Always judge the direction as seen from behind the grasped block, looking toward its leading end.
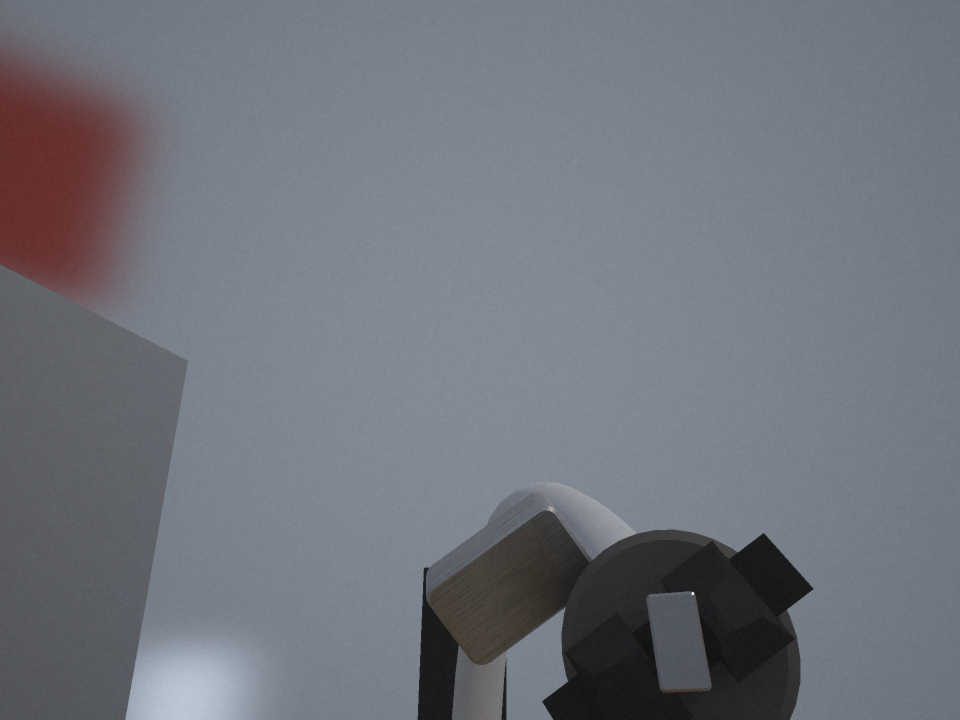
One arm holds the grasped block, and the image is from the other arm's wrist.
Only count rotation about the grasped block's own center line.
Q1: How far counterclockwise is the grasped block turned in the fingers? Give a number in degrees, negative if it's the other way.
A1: 31

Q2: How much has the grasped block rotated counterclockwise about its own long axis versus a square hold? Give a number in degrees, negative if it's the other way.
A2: 31
